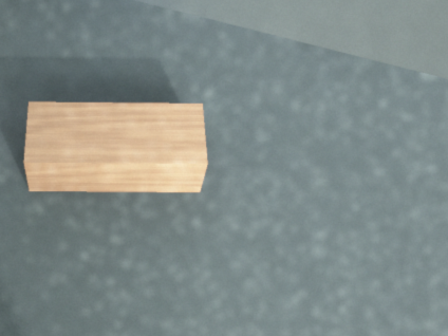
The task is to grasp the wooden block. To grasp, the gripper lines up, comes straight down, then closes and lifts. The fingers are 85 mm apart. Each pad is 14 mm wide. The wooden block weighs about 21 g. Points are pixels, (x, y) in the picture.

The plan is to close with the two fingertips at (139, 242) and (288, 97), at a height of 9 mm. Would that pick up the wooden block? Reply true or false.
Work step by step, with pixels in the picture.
Way in: clear.
The fingers overlap it by 13 mm from their tips.
They only catch its edge, so the first finger pushes it aside.
Answer: false
